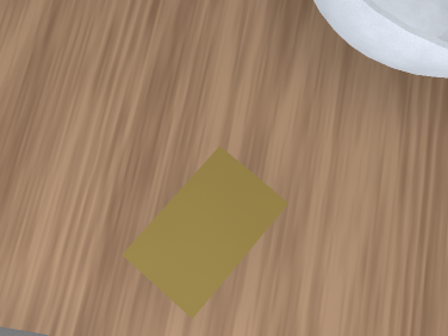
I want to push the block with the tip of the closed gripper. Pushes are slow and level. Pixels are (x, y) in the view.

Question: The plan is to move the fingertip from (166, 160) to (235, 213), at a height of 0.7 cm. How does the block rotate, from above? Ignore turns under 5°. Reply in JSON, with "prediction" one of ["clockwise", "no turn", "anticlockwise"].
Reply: {"prediction": "clockwise"}
